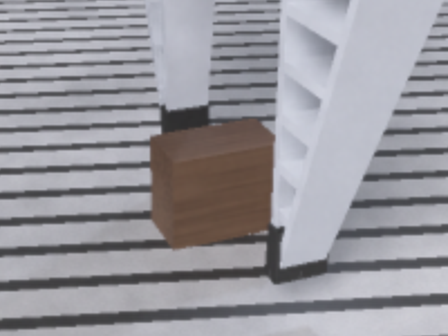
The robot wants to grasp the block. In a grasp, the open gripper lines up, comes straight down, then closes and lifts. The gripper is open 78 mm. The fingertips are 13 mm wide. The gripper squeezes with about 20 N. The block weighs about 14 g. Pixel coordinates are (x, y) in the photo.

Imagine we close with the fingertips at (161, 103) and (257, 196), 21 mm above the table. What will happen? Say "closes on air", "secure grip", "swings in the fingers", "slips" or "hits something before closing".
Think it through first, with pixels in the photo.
Way in: clear.
The fingers overlap it by 10 mm from their tips.
Width at the pads: 19 mm
Once gripped, the pads press on it head-on.
Weight: about 14 g
Center of mass: (215, 183), 4 mm horizontally from the middle of where it's gripped
The pads can hold that.
Answer: secure grip
